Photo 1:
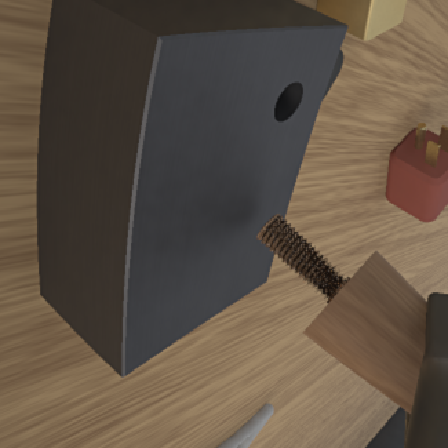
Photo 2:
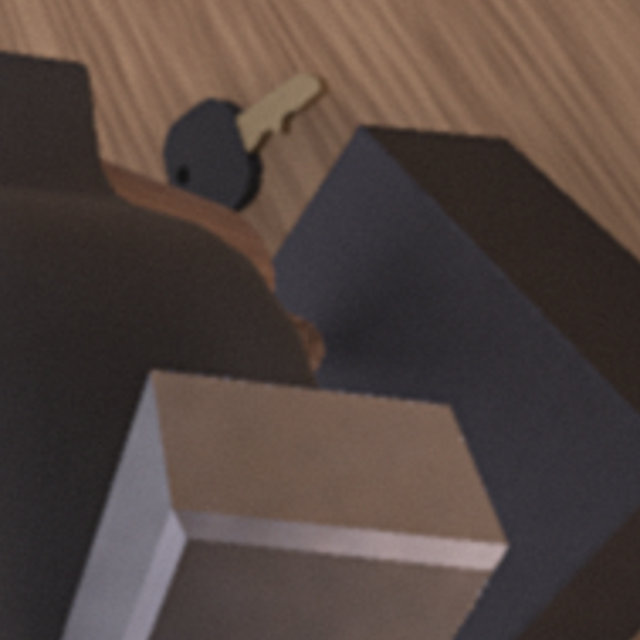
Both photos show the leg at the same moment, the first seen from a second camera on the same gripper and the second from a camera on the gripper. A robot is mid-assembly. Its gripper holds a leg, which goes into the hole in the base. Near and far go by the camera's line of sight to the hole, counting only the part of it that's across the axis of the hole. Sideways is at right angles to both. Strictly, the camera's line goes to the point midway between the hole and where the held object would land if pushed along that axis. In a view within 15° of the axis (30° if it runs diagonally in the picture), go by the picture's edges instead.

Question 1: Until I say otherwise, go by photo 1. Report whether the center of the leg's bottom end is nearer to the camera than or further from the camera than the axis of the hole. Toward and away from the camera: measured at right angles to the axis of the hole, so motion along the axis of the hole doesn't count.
Further
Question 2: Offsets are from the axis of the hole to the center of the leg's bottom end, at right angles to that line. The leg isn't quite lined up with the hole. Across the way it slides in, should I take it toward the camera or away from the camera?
toward
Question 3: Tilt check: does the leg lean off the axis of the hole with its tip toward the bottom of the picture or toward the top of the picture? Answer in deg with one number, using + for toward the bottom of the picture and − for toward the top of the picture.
-11
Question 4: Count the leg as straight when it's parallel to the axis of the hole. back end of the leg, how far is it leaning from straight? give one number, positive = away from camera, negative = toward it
+15°
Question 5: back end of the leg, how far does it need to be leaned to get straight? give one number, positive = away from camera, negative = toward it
-15°
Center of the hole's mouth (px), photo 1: [288, 102]
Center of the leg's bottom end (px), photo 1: [267, 225]
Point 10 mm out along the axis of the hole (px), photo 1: [326, 123]
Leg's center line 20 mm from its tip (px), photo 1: [332, 284]
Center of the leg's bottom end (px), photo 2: [299, 350]
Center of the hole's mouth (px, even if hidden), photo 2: [220, 487]
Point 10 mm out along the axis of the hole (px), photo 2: [166, 494]
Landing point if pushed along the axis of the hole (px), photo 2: [320, 349]
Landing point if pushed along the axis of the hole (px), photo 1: [255, 217]
